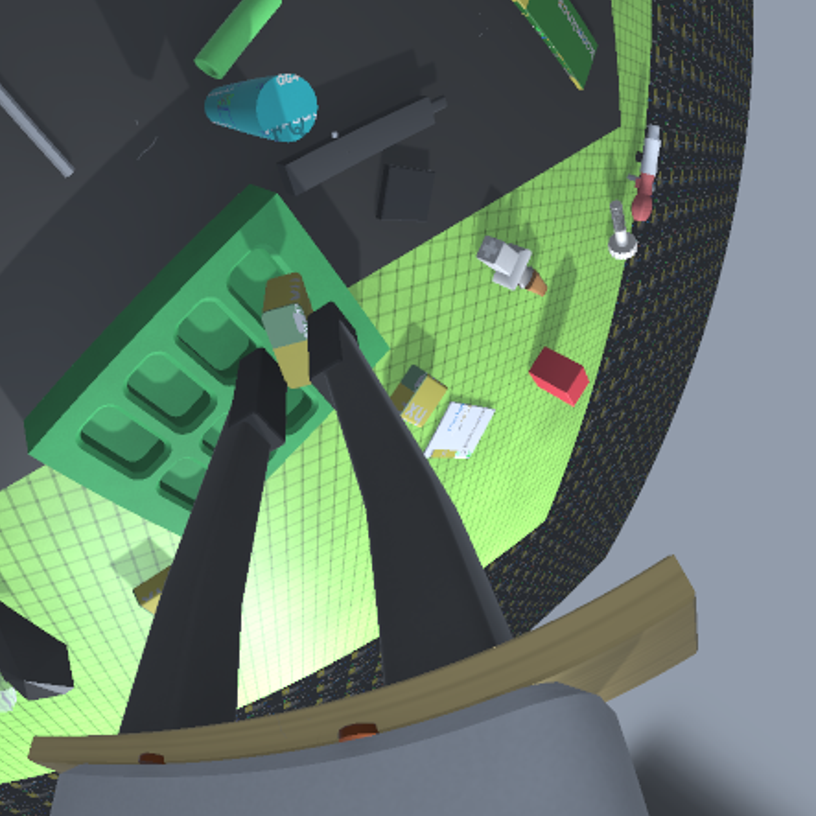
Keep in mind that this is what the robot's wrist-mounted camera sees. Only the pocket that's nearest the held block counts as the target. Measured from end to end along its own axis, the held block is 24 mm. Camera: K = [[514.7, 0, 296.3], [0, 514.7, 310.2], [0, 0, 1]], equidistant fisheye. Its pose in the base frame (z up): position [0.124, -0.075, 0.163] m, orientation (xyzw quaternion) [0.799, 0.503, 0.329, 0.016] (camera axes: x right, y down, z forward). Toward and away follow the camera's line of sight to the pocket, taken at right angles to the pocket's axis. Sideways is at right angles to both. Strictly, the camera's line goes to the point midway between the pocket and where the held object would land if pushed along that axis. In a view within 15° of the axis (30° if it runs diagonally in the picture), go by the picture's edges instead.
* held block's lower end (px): (294, 311)
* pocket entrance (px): (271, 292)
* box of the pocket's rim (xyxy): [226, 244, 311, 336]
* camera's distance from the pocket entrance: 18.1 cm
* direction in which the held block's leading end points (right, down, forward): [0.00, -0.44, 0.90]
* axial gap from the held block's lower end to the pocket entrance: 11.2 mm
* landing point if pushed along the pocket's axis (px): (278, 300)
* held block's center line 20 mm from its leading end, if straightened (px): (327, 334)
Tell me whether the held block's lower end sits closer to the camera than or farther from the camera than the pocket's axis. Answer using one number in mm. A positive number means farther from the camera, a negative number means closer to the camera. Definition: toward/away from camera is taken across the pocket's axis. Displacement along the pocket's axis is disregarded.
+4.6
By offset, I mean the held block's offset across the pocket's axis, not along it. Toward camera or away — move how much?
4.6 mm toward the camera.
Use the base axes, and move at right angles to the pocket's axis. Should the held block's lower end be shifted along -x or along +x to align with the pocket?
-x
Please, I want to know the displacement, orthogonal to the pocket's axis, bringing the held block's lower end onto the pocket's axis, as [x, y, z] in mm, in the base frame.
[-4.4, -1.5, 0.0]
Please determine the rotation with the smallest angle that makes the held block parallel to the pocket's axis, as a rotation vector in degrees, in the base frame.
[-30, 8, 0]
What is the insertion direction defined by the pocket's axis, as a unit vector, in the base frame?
[0.00, 0.00, -1.00]
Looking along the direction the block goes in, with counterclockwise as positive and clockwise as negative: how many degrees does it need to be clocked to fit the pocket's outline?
19°
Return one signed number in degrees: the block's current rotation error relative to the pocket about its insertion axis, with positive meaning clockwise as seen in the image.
19
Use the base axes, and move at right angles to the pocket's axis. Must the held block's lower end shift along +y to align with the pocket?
no
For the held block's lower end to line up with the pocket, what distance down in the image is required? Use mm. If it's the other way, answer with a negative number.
-0.8
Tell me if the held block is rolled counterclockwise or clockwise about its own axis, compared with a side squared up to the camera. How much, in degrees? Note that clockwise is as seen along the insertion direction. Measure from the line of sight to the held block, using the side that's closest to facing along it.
counterclockwise, 18°
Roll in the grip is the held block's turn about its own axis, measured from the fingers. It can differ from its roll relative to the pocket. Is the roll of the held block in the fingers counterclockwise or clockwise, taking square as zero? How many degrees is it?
clockwise, 19°
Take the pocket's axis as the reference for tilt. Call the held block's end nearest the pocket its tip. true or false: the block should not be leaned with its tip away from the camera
true
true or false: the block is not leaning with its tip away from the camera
false
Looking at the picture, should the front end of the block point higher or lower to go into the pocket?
lower
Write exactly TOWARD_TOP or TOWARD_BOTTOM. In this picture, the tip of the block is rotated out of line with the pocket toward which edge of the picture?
TOWARD_TOP
